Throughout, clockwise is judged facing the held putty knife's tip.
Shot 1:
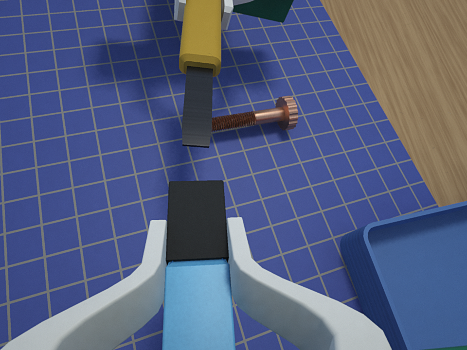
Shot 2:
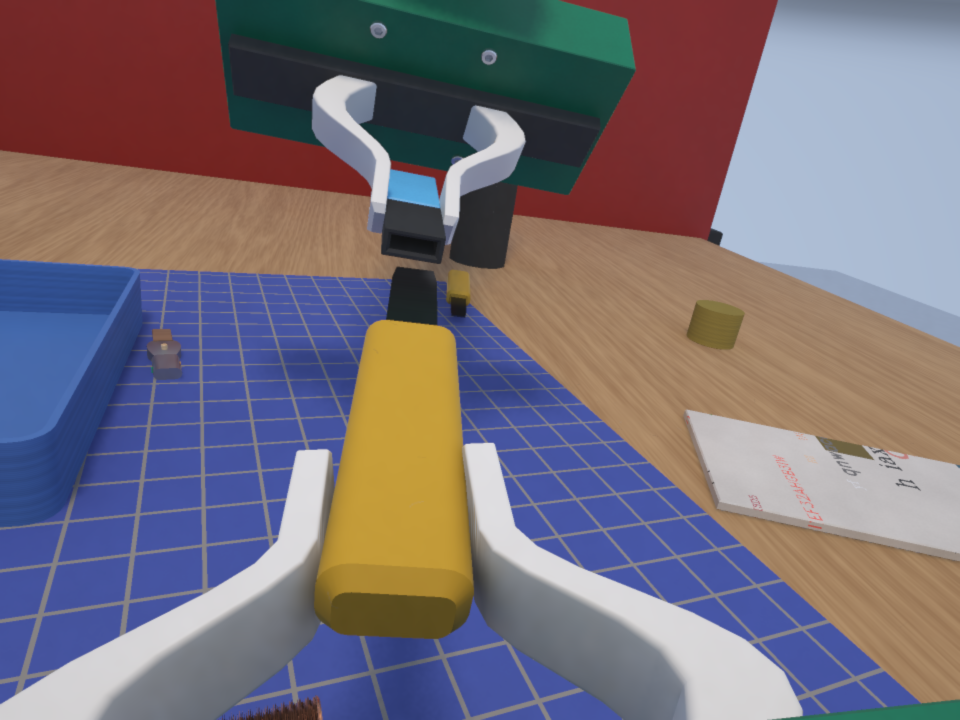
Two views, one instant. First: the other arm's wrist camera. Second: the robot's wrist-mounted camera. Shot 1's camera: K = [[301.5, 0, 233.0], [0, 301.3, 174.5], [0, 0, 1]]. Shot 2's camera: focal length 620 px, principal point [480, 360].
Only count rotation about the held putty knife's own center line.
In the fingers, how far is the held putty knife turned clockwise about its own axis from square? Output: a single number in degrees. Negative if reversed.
-6
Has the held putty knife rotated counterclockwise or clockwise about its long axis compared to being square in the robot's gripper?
Counterclockwise
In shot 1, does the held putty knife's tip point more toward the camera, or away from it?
Toward
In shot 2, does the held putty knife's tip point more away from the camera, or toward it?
Away
